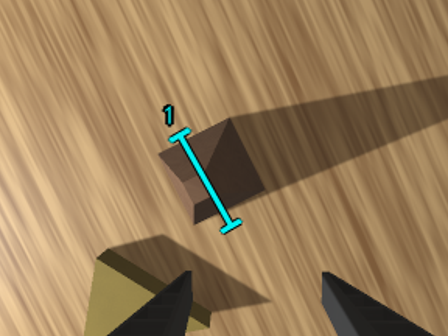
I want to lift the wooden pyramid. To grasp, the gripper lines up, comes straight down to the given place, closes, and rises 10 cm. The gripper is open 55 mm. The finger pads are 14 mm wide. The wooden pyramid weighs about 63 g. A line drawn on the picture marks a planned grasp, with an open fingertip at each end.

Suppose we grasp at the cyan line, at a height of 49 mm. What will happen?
It's held firmly, and lifts cleanly.
